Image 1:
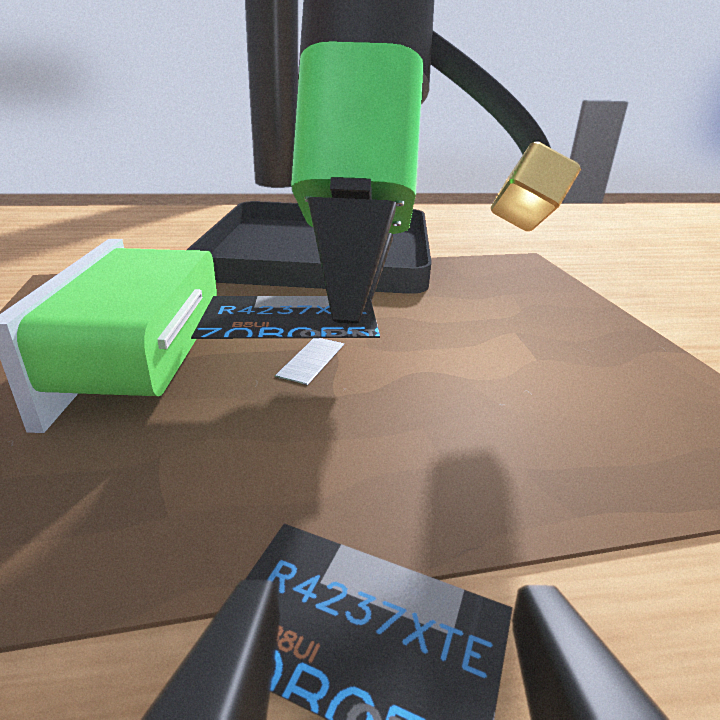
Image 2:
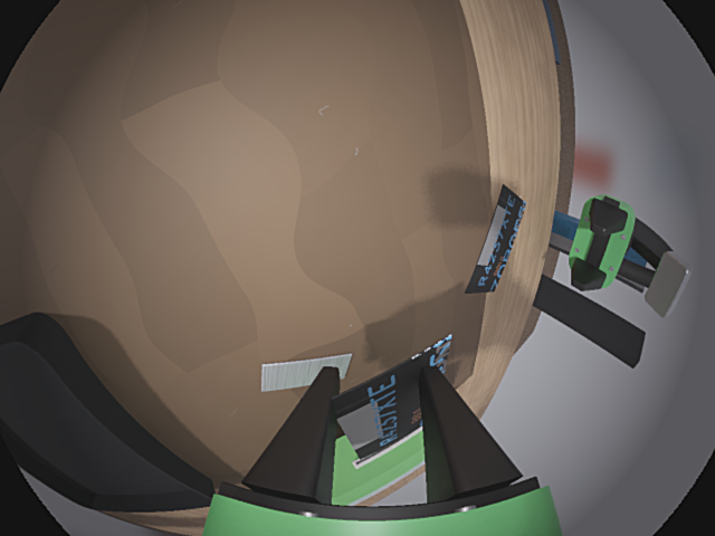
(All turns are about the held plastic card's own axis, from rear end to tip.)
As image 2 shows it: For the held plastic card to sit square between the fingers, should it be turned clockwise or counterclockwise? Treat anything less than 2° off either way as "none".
clockwise
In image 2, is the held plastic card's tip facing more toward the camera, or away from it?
away
